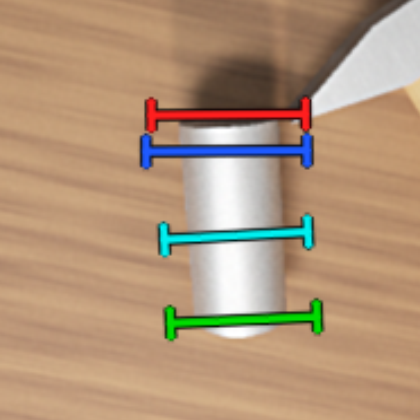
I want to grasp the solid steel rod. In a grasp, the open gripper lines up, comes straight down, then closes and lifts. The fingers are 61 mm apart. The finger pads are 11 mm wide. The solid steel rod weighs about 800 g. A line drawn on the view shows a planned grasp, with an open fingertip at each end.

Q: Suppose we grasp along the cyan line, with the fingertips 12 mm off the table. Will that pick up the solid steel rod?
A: Yes.
